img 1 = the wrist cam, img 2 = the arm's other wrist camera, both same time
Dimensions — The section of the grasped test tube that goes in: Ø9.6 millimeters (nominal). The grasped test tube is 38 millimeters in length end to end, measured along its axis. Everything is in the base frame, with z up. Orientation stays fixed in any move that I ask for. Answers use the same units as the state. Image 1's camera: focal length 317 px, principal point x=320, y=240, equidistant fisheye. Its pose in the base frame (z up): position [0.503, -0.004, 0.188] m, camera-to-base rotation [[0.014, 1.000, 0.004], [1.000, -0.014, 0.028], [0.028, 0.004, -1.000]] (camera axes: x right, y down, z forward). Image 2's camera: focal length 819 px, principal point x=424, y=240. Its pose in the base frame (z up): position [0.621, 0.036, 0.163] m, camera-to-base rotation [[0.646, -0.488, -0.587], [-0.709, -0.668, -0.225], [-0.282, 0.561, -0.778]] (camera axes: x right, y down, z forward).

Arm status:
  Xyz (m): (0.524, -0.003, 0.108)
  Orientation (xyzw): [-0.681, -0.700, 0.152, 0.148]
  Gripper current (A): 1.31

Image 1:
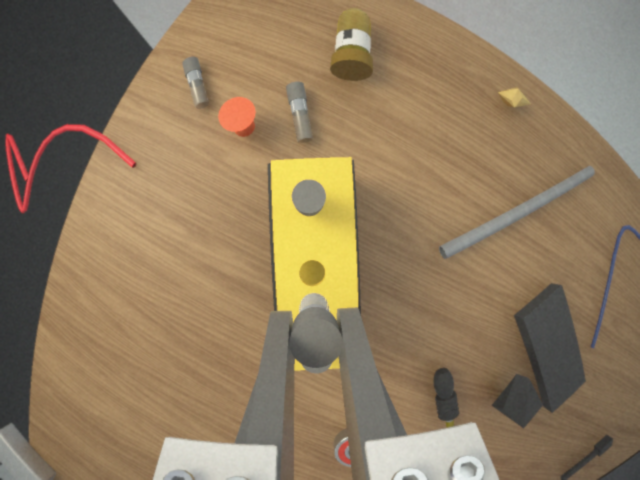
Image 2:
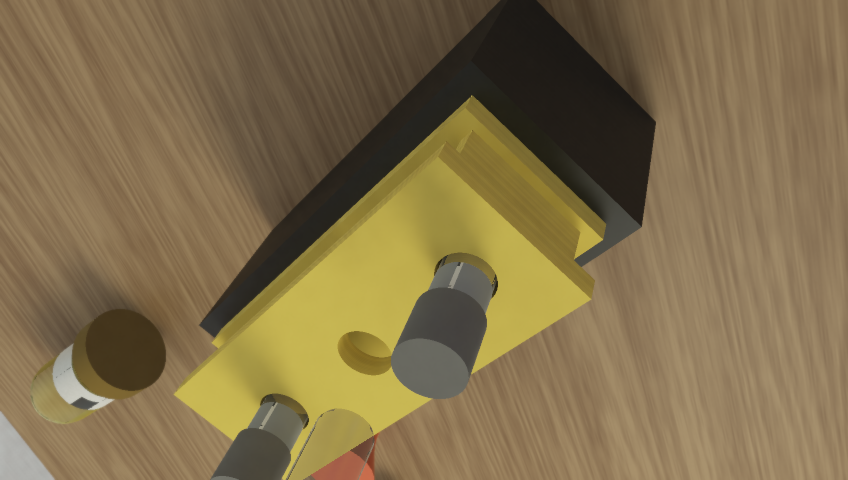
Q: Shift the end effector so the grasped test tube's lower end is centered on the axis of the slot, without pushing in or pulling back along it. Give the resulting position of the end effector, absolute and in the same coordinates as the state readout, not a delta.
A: (0.515, -0.003, 0.108)
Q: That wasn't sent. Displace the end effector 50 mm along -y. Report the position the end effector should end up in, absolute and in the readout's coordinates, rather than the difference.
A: (0.524, -0.053, 0.108)
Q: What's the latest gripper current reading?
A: 1.31 A
